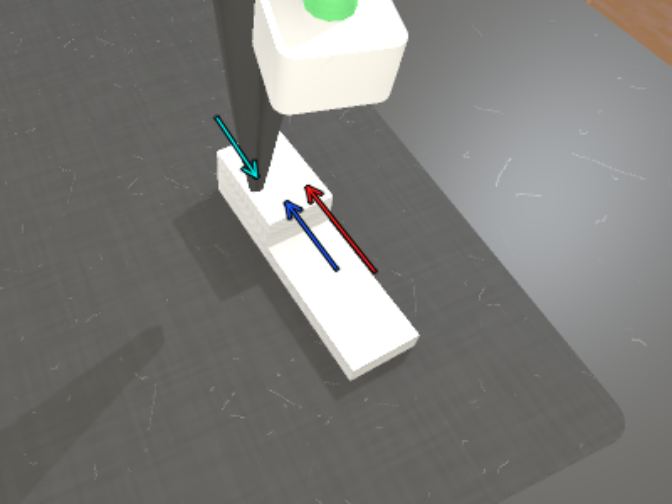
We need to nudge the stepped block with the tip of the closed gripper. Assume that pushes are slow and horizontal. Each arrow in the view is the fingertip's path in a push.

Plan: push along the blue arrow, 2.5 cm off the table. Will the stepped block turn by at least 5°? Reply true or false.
false
